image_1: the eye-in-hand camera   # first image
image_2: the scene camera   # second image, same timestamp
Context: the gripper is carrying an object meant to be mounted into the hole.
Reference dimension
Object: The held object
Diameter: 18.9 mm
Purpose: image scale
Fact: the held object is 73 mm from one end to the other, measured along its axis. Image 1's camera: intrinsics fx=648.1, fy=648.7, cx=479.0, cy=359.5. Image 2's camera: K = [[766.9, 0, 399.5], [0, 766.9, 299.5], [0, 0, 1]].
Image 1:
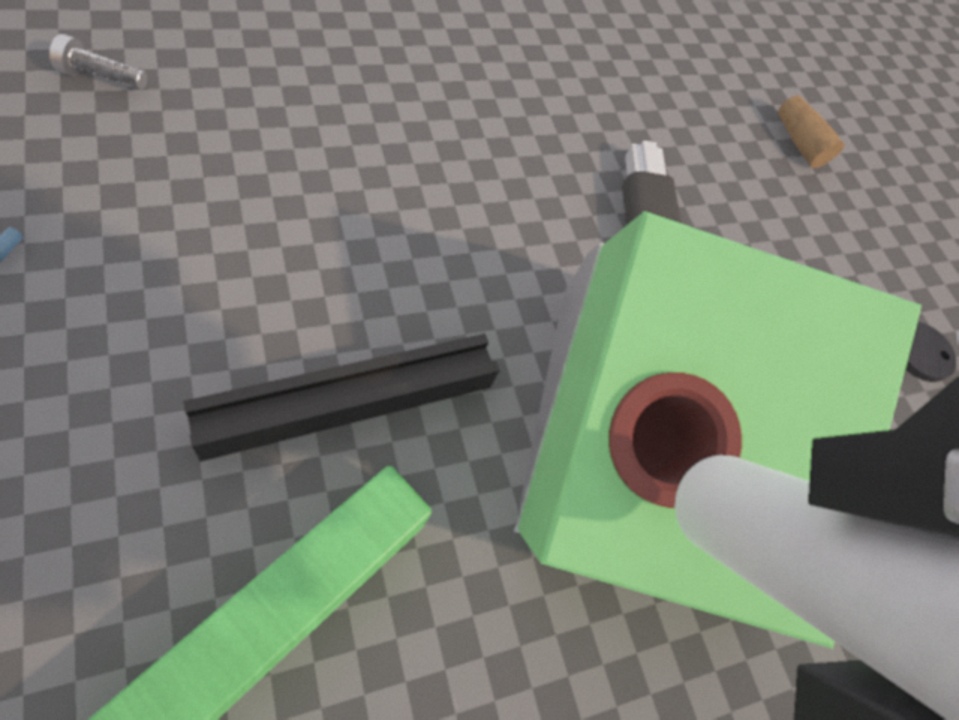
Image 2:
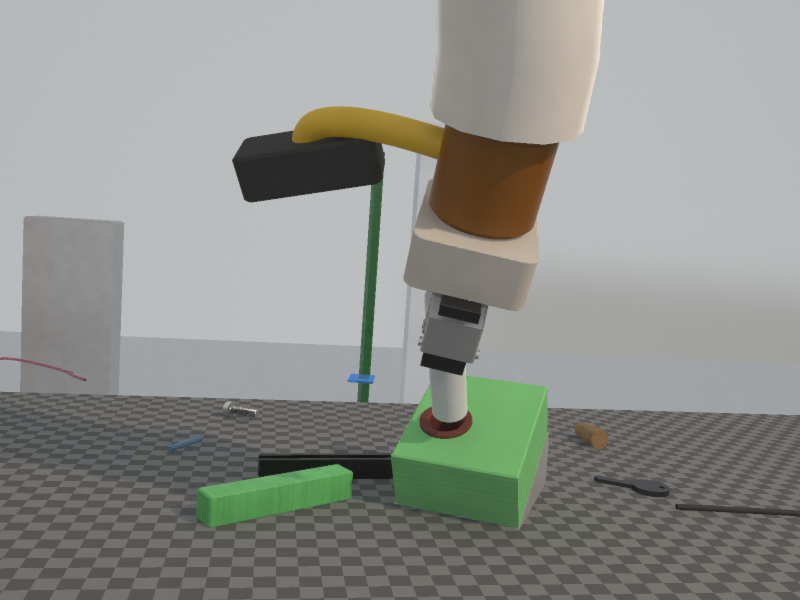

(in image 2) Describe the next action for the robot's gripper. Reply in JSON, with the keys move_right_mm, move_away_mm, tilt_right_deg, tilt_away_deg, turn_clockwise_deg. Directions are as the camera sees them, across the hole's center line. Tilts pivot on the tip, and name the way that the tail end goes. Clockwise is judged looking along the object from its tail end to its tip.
{"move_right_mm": -2.4, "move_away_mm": 11.4, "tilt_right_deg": 0, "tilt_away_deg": 4, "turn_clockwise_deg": 0}
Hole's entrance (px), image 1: (678, 440)
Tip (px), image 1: (722, 504)
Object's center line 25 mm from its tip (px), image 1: (798, 542)
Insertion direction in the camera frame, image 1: [-0.09, 0.05, 0.99]
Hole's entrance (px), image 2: (445, 418)
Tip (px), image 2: (449, 410)
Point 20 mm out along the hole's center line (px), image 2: (443, 389)
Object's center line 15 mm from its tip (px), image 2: (448, 388)
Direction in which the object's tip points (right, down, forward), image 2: [0.08, 0.84, 0.54]
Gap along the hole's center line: 14 mm
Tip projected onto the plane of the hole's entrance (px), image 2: (451, 431)
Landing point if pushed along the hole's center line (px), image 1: (691, 492)
